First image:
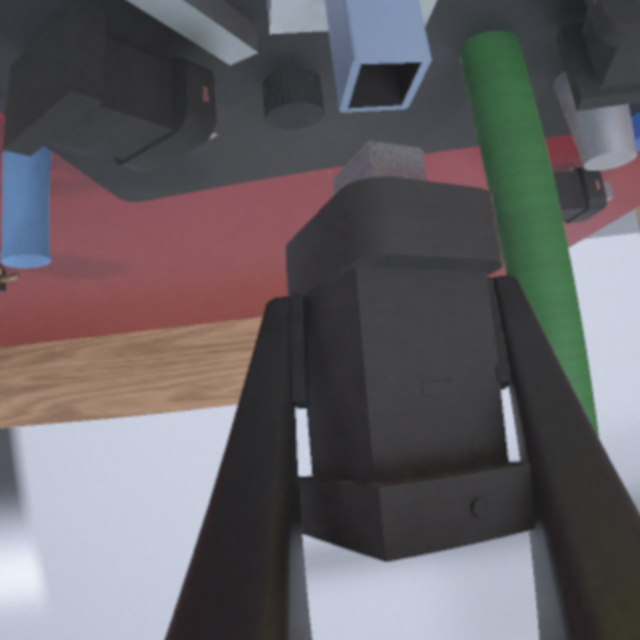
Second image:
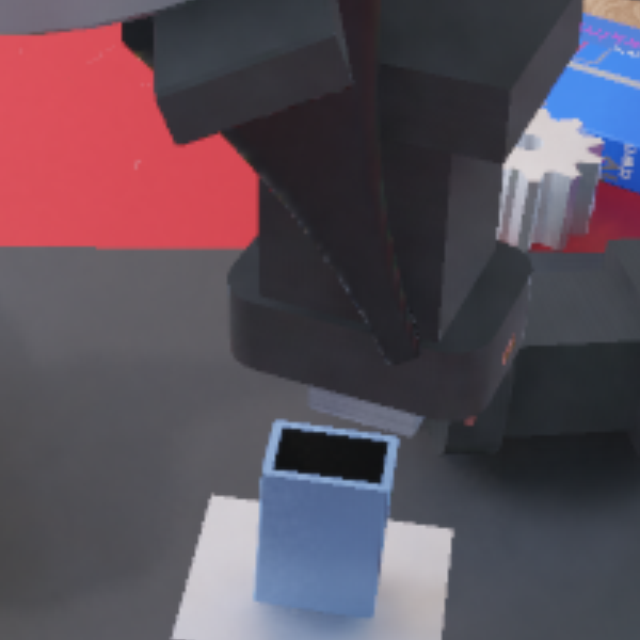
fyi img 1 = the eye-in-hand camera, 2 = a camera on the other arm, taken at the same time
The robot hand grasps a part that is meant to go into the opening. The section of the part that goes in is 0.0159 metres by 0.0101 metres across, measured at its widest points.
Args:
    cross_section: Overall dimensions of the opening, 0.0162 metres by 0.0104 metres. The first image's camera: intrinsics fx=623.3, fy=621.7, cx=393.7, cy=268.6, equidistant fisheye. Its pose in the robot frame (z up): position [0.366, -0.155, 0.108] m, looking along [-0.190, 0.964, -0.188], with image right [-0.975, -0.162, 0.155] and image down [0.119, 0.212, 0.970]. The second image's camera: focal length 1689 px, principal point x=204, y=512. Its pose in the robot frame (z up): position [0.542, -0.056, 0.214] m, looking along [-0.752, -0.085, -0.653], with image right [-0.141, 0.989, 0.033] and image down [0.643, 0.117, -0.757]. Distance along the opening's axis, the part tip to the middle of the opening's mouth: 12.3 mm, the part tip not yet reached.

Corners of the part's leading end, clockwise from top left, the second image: x=338, y=369, x=435, y=396, x=411, y=437, x=311, y=409
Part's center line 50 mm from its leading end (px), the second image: x=386, y=91
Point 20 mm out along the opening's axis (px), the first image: x=401, y=192
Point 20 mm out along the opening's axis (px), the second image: x=342, y=344
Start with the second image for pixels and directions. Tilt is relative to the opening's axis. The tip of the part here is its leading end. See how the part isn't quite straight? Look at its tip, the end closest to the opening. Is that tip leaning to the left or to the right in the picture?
Right
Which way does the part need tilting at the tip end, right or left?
Left
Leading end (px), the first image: x=375, y=162
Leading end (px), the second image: x=374, y=402
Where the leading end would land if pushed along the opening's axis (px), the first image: x=365, y=101
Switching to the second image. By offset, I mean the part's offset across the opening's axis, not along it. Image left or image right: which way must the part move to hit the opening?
Image left
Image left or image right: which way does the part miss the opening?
Image right
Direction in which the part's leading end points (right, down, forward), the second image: [0.04, 0.71, 0.70]
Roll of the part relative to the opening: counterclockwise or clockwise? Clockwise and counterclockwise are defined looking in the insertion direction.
Clockwise
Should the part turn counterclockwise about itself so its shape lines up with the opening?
Yes
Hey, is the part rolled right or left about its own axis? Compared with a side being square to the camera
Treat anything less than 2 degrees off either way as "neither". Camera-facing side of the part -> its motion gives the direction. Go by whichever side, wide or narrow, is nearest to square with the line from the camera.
Left
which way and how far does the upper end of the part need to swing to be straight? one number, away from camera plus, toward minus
+4°
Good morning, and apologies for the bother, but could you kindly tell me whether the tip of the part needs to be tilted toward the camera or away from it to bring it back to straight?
Toward
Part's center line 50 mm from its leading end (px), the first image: x=403, y=455
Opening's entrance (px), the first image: x=382, y=86
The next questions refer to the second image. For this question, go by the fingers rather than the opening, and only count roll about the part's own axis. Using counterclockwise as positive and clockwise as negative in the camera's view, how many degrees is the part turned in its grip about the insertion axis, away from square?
-28°
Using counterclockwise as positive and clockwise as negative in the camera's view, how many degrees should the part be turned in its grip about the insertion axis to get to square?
+28°
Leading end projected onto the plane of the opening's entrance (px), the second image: x=365, y=469
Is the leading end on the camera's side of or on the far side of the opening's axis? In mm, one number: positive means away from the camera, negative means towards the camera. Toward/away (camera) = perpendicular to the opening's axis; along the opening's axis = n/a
-2.4
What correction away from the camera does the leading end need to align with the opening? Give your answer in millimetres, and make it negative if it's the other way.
2.4
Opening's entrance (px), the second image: x=331, y=455
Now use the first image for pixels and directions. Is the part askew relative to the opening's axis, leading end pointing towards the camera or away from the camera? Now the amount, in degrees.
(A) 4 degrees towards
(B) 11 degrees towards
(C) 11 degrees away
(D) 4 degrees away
D
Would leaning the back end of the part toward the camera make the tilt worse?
Yes
